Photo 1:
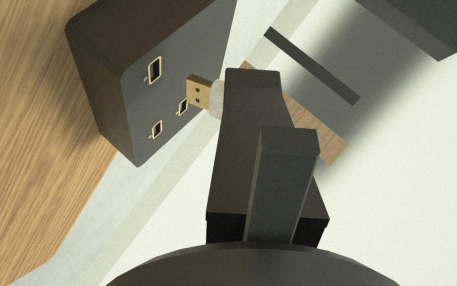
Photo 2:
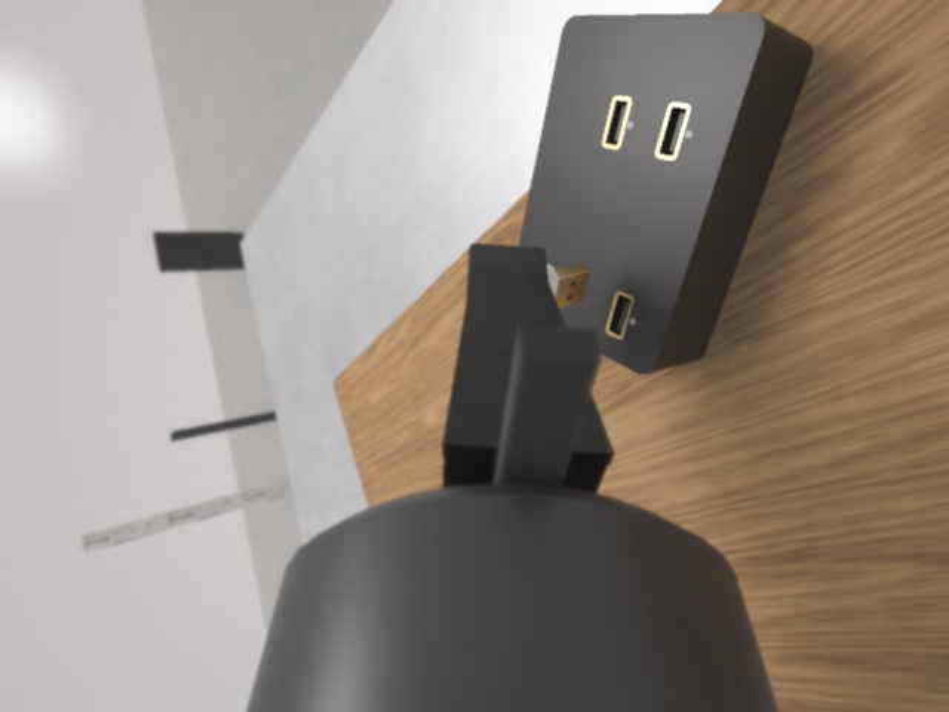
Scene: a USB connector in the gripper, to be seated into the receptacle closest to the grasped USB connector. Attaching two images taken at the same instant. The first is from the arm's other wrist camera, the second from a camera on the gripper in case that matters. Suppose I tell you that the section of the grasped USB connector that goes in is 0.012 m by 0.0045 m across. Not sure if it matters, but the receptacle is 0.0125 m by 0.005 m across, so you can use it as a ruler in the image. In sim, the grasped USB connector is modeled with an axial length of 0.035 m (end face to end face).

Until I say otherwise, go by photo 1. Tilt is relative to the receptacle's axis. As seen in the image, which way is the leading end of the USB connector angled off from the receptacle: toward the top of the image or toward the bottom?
bottom
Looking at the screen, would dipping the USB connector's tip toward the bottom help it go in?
No
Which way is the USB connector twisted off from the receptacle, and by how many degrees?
Clockwise, 15°
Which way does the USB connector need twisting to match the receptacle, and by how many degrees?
Counterclockwise, 15°
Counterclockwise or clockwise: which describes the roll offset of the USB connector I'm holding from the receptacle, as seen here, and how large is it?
Clockwise, 15°.
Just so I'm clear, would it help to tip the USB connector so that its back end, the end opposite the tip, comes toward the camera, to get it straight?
No
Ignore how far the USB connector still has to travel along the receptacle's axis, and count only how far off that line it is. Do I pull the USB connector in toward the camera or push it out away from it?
Pull it in toward the camera, 11 mm.
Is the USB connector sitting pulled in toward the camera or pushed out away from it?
Pushed out away from the camera, 11 mm.
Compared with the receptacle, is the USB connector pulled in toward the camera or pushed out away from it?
Pushed out
